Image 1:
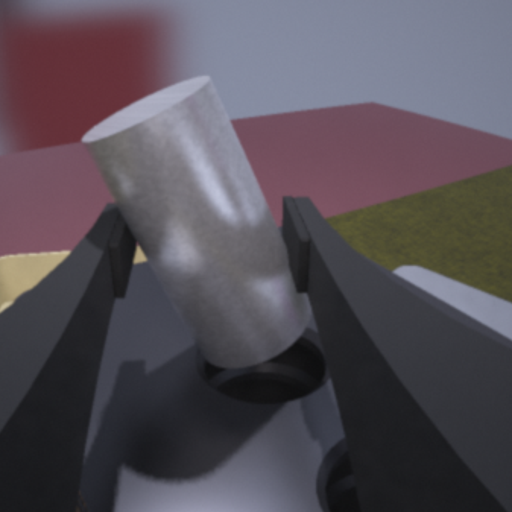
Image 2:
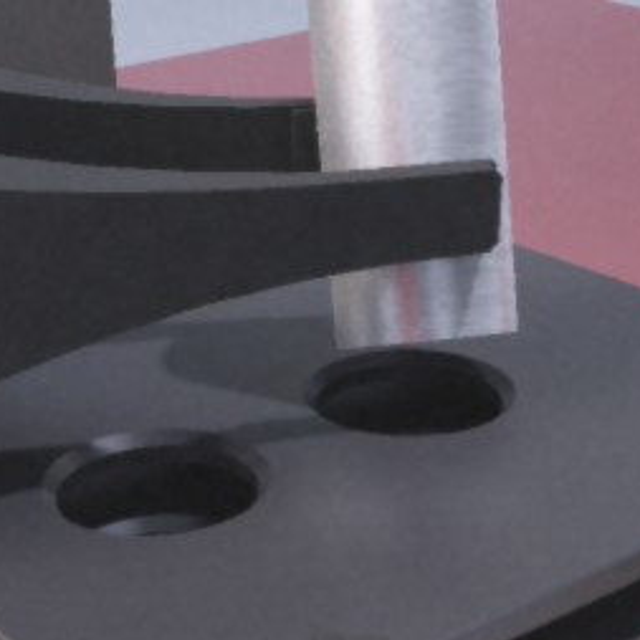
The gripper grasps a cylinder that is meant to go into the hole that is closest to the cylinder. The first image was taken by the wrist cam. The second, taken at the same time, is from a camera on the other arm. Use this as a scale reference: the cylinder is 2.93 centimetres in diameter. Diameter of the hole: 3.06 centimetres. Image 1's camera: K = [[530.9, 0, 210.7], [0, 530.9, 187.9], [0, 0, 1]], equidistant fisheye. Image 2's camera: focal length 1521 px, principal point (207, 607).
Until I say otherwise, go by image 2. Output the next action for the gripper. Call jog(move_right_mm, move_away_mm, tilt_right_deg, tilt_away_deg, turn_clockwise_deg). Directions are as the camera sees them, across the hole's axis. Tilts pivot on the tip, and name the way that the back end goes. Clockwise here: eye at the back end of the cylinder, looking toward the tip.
jog(-2.6, -3.3, 6, -22, 0)
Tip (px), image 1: (254, 325)
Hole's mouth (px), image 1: (265, 356)
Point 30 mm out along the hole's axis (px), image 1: (268, 248)
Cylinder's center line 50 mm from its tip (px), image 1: (163, 144)
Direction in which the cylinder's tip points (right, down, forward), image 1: [0.41, 0.85, 0.32]
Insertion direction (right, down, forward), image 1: [0.03, 0.94, 0.34]
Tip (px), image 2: (426, 340)
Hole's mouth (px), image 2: (408, 390)
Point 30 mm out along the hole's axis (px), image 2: (414, 210)
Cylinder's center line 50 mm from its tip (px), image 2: (402, 20)
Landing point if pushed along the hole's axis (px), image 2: (425, 382)
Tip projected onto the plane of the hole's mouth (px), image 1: (254, 349)
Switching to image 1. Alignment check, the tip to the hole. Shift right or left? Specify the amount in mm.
Right, 2.9 mm
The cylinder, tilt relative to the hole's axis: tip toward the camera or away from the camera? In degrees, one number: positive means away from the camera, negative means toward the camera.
3
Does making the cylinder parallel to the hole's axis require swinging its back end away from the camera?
Yes
